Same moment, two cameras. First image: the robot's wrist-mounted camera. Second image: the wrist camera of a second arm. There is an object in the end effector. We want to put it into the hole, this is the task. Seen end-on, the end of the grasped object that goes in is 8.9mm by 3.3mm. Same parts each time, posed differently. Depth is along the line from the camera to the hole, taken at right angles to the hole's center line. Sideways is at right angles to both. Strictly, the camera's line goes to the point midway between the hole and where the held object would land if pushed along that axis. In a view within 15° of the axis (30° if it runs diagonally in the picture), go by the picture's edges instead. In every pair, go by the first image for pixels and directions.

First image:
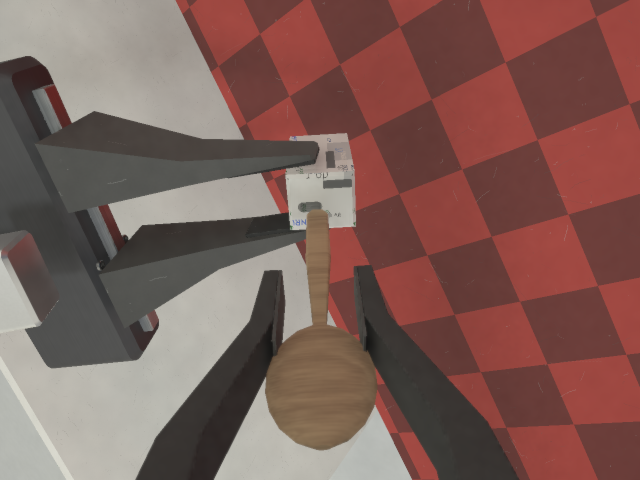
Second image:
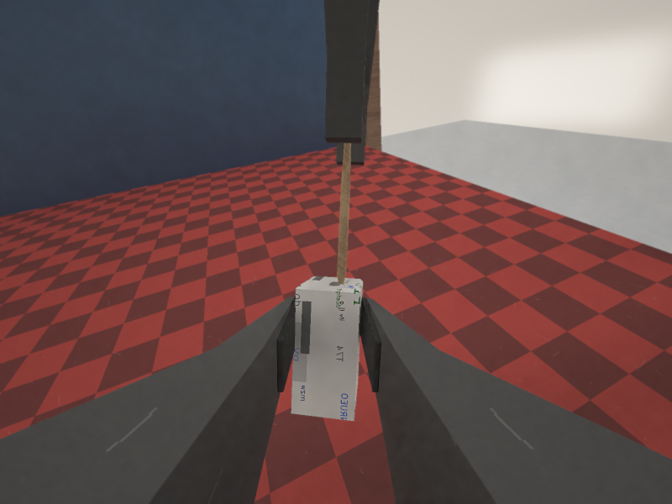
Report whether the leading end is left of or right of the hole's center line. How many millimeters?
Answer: 2.9 mm right
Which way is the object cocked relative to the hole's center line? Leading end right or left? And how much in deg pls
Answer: 0 deg
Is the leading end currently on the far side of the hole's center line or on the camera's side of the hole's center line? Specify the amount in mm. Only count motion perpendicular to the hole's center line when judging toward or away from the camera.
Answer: 2.1 mm to the far side
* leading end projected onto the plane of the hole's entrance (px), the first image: (317, 211)
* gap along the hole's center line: 0.2 mm

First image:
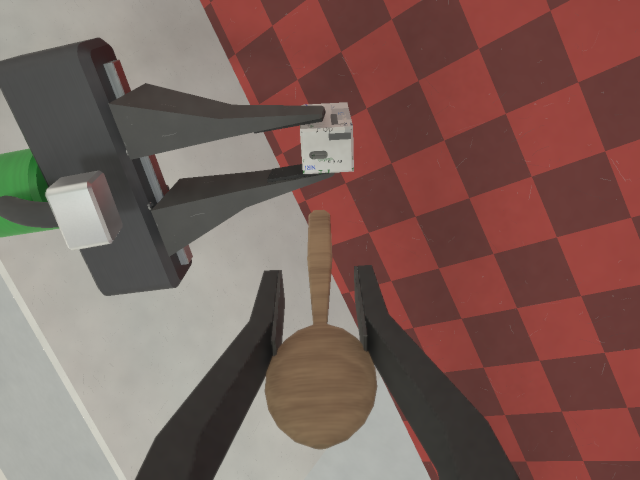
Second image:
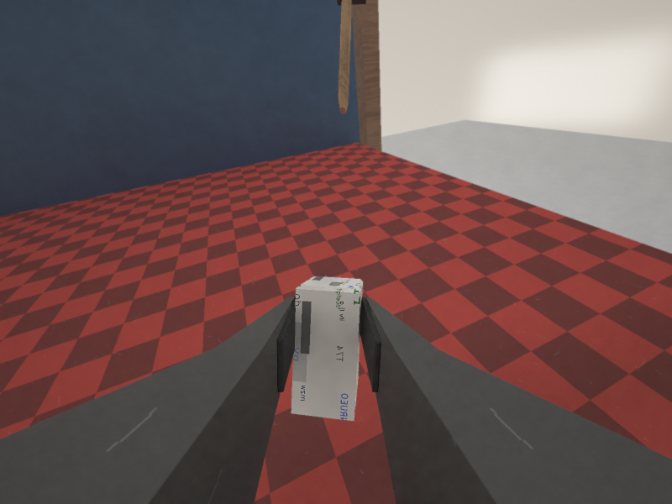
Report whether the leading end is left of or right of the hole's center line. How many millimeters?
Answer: 0.4 mm left
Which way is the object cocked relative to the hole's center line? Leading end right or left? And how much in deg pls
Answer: 1 deg right
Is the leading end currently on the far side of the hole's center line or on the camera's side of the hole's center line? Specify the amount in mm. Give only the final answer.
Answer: 0.0 mm
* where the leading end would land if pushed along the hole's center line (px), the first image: (317, 155)
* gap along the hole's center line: 69.8 mm

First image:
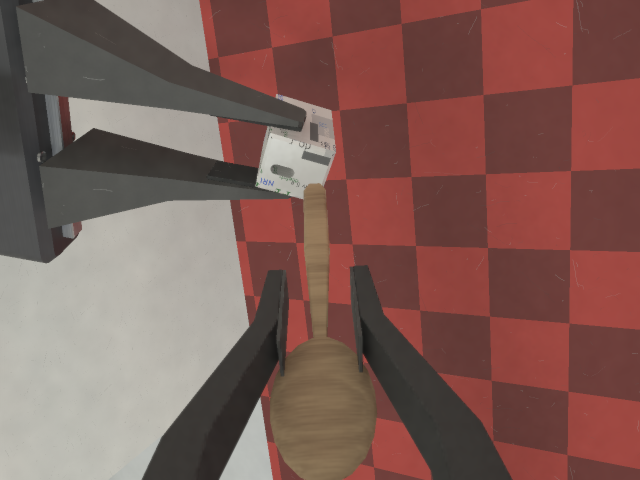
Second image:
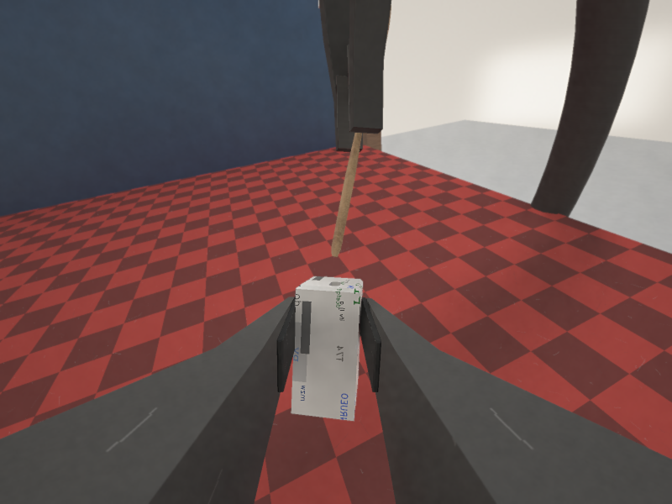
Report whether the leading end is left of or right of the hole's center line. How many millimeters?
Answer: 13.2 mm right
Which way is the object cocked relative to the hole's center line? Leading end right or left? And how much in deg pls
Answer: 1 deg left
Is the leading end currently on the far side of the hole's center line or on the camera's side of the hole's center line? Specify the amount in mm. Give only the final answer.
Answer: 0.6 mm to the far side
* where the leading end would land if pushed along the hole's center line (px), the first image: (314, 173)
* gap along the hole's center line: 10.5 mm

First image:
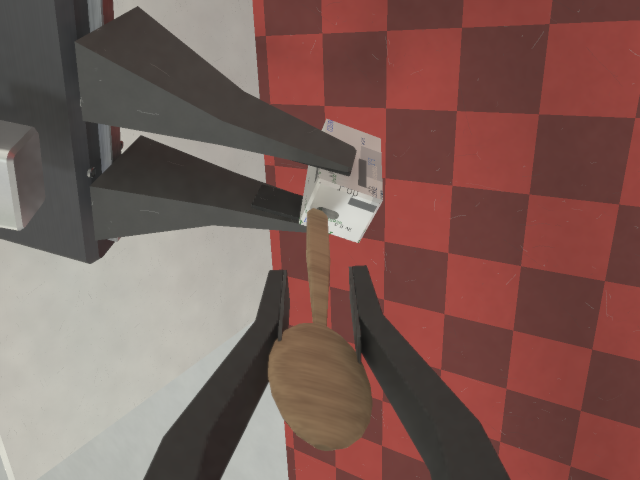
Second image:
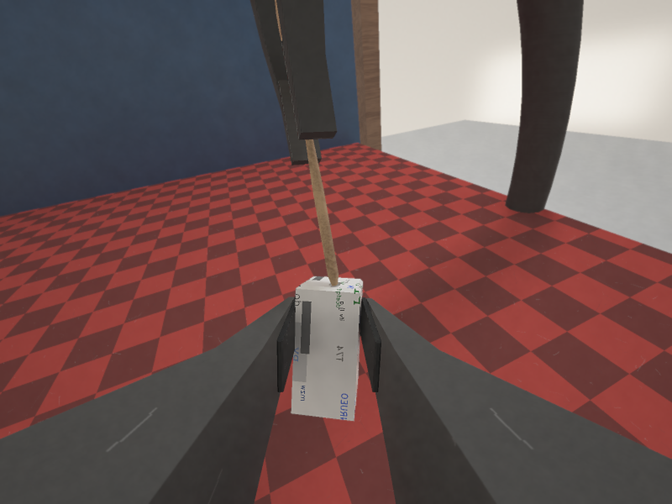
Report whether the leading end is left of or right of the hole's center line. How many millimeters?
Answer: 4.2 mm left
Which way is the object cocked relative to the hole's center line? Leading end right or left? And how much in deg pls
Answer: 4 deg left
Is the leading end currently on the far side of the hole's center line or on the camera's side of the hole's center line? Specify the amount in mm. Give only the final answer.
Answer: 0.6 mm to the camera's side
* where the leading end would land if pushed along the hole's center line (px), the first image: (317, 211)
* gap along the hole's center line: 0.4 mm

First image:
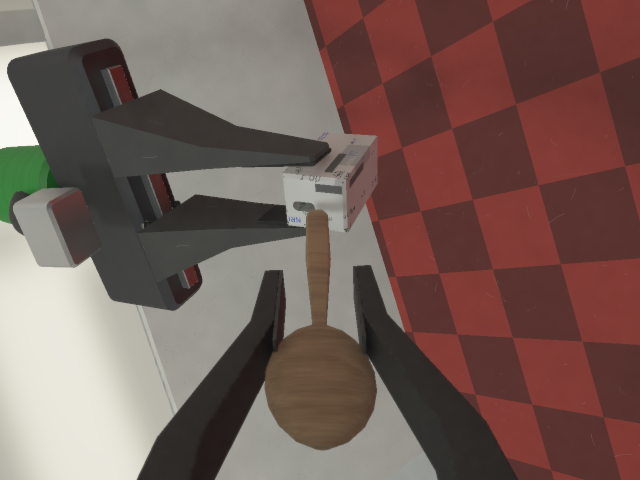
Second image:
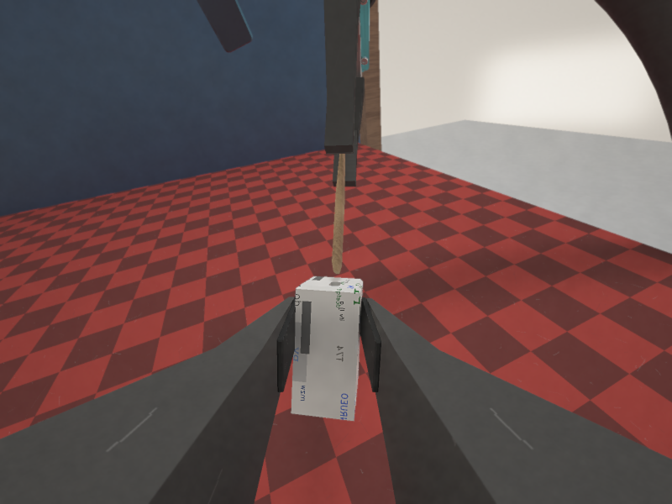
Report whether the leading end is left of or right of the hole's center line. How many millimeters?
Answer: 5.6 mm right
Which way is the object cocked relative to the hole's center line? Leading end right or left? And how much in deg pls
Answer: 15 deg left
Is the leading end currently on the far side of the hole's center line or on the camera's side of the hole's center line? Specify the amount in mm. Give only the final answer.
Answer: 4.9 mm to the camera's side
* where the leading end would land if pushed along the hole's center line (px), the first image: (320, 207)
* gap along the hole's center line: 3.8 mm

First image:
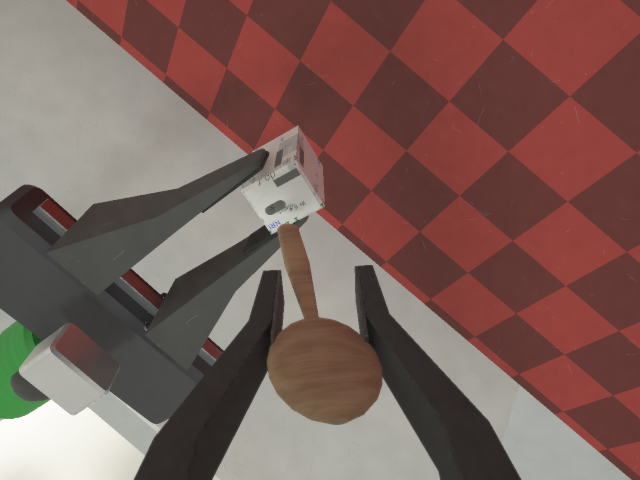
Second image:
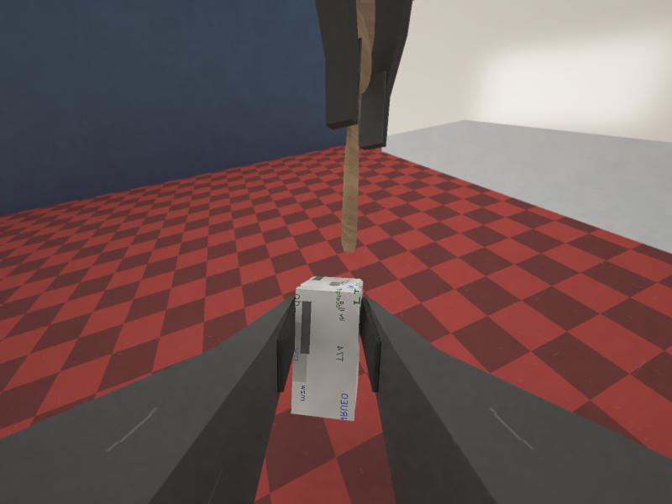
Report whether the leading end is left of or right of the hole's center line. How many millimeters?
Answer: 5.8 mm right
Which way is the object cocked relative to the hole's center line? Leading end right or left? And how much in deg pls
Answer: 7 deg left
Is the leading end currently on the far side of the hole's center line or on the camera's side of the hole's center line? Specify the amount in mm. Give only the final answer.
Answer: 1.4 mm to the far side
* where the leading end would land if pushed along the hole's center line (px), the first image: (288, 212)
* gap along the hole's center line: 13.4 mm
